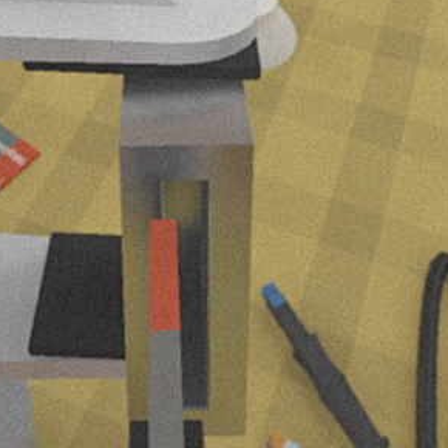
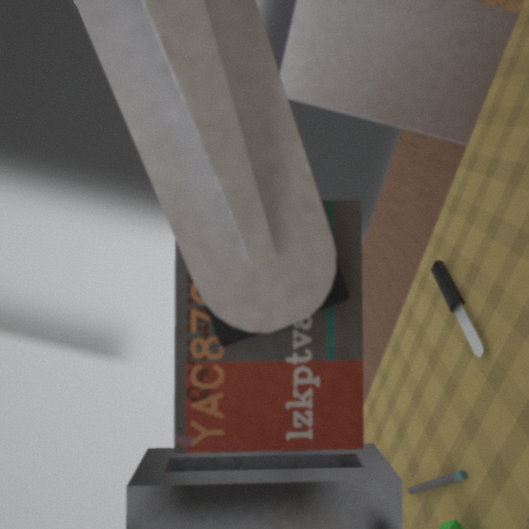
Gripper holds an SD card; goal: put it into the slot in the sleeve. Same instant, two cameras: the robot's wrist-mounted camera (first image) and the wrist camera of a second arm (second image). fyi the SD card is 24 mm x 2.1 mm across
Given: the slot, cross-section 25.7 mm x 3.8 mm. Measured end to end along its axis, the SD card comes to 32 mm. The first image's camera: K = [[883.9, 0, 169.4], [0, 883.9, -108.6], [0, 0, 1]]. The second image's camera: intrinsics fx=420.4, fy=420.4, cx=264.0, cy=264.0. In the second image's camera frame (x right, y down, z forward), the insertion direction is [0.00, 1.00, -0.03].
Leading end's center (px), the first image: (164, 330)
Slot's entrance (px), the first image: (186, 301)
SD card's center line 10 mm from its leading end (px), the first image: (166, 437)
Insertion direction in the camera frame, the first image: [-0.02, -0.34, 0.94]
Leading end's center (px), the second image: (269, 448)
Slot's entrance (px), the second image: (264, 462)
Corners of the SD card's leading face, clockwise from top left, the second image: (176, 447), (359, 443), (363, 449), (173, 454)
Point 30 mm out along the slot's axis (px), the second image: (263, 237)
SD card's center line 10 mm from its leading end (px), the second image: (269, 370)
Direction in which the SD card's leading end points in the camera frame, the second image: [0.00, 1.00, -0.03]
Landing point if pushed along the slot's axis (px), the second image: (269, 469)
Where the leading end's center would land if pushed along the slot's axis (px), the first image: (164, 307)

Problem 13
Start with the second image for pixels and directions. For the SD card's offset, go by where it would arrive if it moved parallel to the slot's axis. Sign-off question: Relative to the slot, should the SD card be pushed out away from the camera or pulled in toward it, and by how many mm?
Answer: Out away from the camera, 2 mm

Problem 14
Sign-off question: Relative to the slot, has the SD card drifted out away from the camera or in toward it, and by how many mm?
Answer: In toward the camera, 2 mm

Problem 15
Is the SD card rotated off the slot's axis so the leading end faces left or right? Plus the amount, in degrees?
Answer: 0.0°
